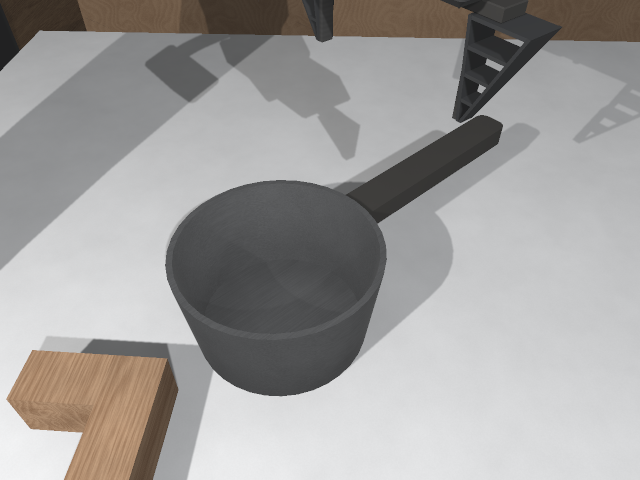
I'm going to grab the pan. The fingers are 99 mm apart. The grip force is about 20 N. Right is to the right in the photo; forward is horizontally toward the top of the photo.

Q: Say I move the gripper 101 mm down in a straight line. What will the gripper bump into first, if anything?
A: Nothing
